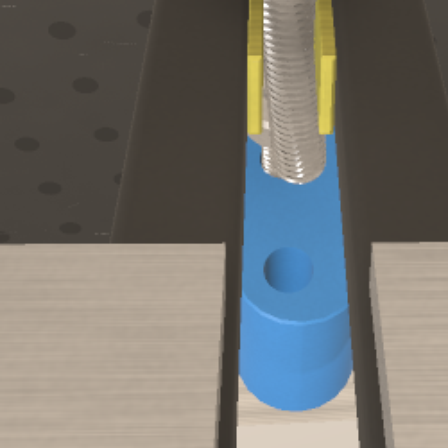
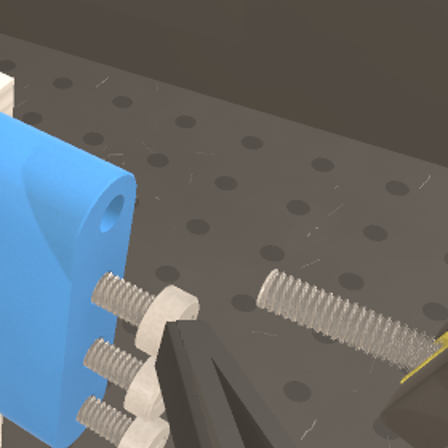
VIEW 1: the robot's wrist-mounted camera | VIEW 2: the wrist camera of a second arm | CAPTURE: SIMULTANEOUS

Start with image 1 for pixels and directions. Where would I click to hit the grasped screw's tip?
[299, 162]

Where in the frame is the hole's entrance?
[288, 269]

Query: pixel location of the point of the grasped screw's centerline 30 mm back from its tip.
[290, 30]

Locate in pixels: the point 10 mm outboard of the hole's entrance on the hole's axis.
[289, 238]

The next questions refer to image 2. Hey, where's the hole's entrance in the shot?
[112, 213]

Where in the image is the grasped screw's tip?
[265, 287]

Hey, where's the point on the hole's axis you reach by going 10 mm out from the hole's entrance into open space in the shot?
[154, 234]

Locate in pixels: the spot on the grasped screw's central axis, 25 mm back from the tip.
[402, 346]

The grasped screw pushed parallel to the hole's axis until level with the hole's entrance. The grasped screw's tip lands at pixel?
[110, 210]

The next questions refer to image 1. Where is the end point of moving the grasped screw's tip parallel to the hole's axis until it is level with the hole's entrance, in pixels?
[294, 278]

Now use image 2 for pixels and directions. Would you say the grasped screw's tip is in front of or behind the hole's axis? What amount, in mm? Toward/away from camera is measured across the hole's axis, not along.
In front, 1.9 mm

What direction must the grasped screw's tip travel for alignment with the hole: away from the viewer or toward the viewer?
Away

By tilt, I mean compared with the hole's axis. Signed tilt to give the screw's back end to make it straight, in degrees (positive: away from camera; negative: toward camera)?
-2°

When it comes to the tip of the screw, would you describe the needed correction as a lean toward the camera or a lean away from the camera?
Away

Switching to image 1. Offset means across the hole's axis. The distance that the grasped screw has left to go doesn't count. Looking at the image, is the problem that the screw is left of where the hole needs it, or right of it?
It's right of it.

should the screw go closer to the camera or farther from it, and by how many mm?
farther from the camera, 1.6 mm

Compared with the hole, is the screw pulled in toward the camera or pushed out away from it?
Pulled in
